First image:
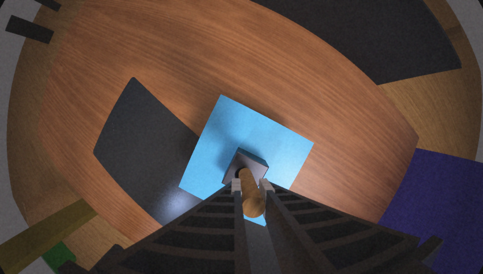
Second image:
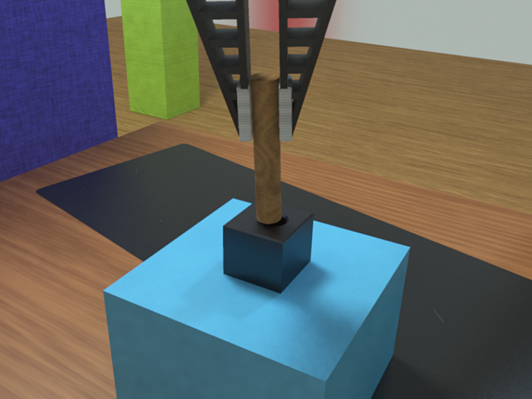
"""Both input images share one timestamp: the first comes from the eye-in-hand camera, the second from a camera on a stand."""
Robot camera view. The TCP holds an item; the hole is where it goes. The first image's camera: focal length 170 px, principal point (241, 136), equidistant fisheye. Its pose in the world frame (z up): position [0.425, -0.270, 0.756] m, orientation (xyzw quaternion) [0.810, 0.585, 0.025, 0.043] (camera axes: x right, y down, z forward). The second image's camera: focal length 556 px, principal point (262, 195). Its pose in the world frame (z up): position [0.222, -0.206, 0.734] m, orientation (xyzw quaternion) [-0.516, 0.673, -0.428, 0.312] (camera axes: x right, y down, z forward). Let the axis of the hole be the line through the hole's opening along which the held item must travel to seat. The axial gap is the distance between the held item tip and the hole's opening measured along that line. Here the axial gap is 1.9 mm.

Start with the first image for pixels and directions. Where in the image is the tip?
(245, 174)

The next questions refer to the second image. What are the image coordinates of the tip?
(268, 217)

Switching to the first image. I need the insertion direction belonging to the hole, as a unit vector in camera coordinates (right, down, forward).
[0.01, -0.10, 1.00]

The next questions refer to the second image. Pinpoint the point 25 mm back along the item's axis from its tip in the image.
(267, 176)

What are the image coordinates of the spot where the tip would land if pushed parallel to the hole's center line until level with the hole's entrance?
(268, 220)

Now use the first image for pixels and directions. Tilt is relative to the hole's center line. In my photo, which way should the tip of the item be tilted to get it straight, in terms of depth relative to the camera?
Toward the camera

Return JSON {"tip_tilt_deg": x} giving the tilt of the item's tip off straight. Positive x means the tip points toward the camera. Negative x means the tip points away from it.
{"tip_tilt_deg": -4}

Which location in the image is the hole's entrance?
(242, 175)

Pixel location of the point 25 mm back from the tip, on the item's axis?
(247, 181)

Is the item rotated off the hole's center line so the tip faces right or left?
Left

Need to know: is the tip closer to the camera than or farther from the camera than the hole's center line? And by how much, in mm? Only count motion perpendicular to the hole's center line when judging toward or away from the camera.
1 mm closer

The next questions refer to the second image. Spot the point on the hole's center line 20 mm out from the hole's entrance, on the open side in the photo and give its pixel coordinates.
(274, 186)

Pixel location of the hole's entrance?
(273, 218)

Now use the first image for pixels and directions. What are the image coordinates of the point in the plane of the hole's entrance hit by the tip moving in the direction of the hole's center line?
(245, 174)

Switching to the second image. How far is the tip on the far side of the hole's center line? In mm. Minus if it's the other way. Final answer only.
-1
